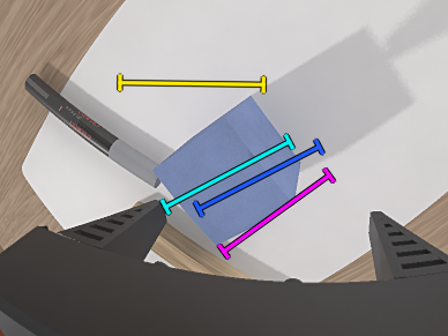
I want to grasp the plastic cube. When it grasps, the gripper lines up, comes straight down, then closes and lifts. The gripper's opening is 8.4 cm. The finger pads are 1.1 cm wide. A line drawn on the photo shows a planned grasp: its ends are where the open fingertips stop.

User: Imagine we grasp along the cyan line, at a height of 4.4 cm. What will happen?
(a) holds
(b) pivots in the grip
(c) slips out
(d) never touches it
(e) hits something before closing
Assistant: a
